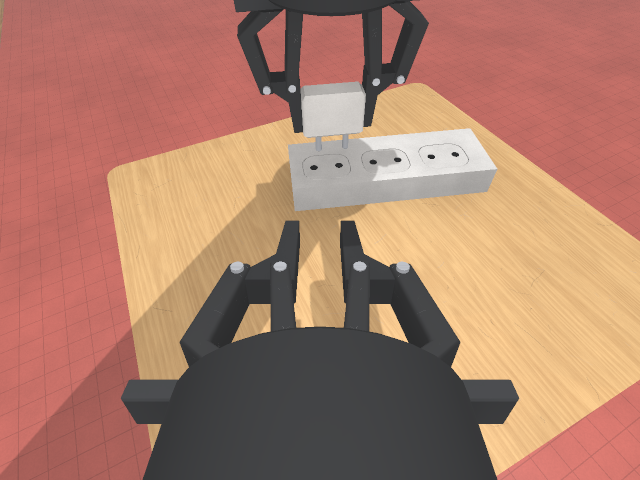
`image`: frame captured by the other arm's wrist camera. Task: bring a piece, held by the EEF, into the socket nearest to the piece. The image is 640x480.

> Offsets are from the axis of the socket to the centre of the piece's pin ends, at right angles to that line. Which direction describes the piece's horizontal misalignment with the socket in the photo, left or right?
Right
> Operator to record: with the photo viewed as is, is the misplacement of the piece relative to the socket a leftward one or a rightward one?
Rightward
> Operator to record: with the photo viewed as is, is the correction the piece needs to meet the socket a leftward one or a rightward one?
Leftward
